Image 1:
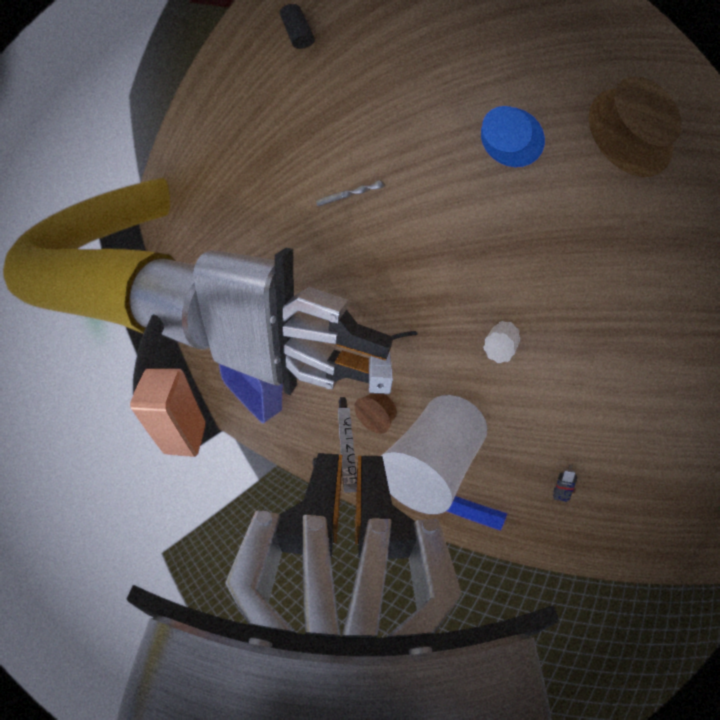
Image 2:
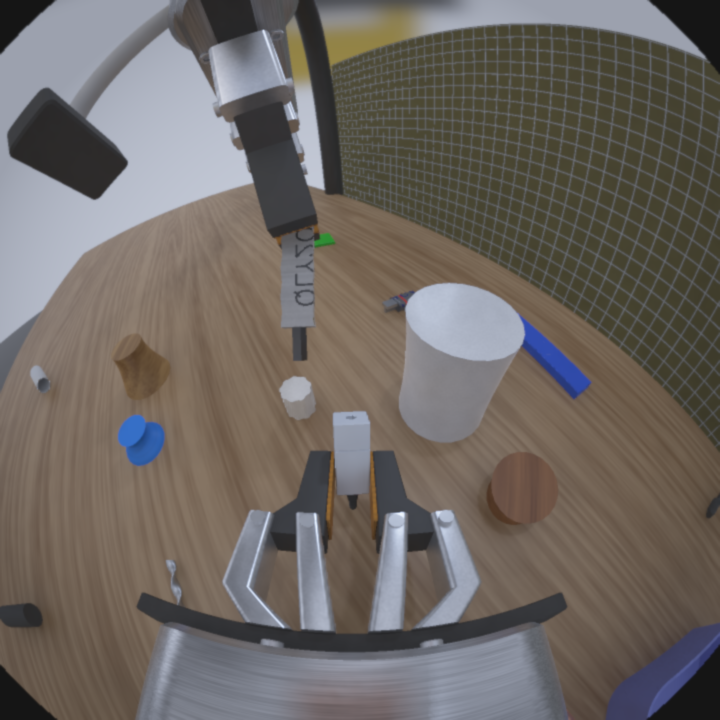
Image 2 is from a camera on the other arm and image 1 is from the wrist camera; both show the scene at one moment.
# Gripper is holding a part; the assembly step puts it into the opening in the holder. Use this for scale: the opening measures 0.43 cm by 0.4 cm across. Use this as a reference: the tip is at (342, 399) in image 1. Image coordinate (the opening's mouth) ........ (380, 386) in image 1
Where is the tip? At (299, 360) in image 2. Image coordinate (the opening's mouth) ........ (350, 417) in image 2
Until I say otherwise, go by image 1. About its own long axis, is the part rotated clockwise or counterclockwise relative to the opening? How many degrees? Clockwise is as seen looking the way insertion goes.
Can't tell exactly from this view: probably between 16 deg clockwise and 17 deg counterclockwise. I'd look again from closer, or from another side.

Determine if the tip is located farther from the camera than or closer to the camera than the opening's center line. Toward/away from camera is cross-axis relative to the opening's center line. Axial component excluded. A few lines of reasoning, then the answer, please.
Image 1: tip at (342, 399), opening at (380, 386)
Image 2: tip at (299, 360), opening at (350, 417)
Let g be the gap along the axis, d the offset away from image 1's camera, and s the offset to the right in image 1
s ≈ -19.1 mm
In image 1 it looks 5.8 mm out along the axis: 0.72 g + 0.69 d + 0.06 s = 5.8
In image 2 it looks -13.2 mm across the axis (right is positive): 1.0 d - 0.09 s = -13.2
Solving: g = 23.9 mm, d = -14.9 mm
So: closer

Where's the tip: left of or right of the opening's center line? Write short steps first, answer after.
Tip at (342, 399), opening at (380, 386)
Gap along the axis ≈ 23.9 mm
Pushed straight in, it lands at (346, 365)
Its miss has a component of 35.2 px left
Scale that way ≈ 1.84 px/mm
Offset = 35.2 / 1.84 = 19.1 mm
So: left

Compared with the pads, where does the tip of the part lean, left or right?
left

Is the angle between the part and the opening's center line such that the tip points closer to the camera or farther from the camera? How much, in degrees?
0 deg
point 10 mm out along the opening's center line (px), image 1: (380, 399)
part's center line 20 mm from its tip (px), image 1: (345, 434)
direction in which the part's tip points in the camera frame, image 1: [-0.08, -0.65, 0.75]
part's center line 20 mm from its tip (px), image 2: (298, 286)
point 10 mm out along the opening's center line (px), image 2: (349, 390)
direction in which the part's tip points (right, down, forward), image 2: [0.03, 1.00, 0.03]
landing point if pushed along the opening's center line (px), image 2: (305, 442)

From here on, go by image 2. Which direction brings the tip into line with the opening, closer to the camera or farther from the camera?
farther

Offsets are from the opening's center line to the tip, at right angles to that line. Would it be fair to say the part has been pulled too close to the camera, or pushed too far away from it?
pulled
